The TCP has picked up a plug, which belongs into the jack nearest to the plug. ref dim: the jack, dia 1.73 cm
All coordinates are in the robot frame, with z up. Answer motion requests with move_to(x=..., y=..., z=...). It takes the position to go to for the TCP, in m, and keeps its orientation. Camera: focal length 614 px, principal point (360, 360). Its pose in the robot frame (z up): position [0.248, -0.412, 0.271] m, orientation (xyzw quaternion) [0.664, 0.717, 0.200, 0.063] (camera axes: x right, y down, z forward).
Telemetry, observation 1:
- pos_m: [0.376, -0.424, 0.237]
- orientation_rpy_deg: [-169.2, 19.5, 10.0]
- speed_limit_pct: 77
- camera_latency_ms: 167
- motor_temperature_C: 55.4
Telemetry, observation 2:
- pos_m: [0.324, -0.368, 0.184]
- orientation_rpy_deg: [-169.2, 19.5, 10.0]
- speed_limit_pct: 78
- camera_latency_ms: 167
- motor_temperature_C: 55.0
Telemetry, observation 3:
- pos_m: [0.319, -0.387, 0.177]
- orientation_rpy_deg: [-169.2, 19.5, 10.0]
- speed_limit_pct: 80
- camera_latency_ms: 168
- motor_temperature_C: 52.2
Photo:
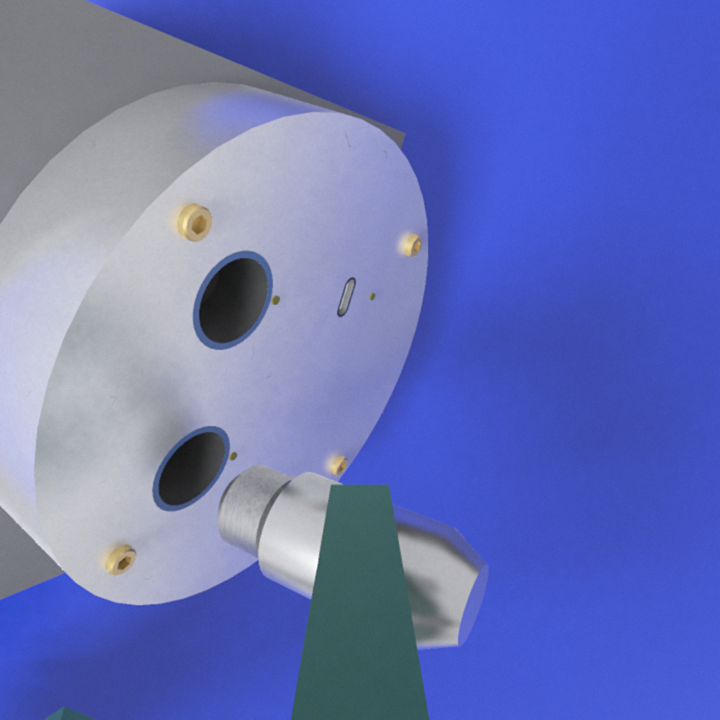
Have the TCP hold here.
move_to(x=0.319, y=-0.387, z=0.177)
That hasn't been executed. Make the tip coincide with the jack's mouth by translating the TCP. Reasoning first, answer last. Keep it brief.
Now at [0.319, -0.387, 0.177]
Move by [-0.004, -0.009, -0.006]
x: 0.319 - 0.004 = 0.315
y: -0.387 - 0.009 = -0.396
z: 0.177 - 0.006 = 0.171
=> move_to(x=0.315, y=-0.396, z=0.171)
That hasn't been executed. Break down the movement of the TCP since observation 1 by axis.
[-0.057, 0.037, -0.060]
